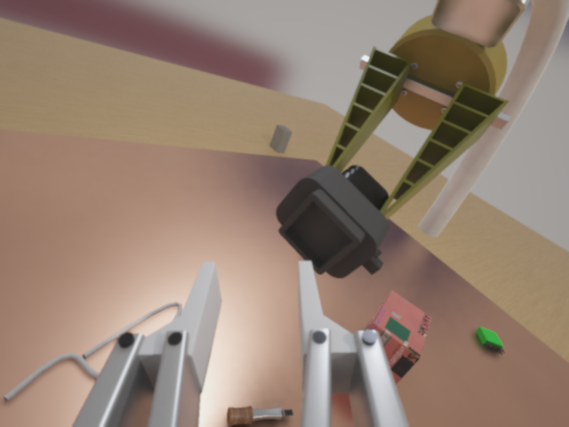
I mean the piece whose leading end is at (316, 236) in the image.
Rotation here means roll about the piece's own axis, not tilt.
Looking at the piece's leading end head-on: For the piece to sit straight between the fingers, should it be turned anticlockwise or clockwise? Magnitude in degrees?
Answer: Anticlockwise, 17°

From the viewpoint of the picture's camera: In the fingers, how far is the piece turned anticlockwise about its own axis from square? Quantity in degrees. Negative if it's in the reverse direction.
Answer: -17

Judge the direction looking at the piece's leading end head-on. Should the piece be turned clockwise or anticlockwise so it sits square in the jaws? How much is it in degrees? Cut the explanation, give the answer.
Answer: Anticlockwise, 17°

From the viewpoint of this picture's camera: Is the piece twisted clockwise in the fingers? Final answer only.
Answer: Yes
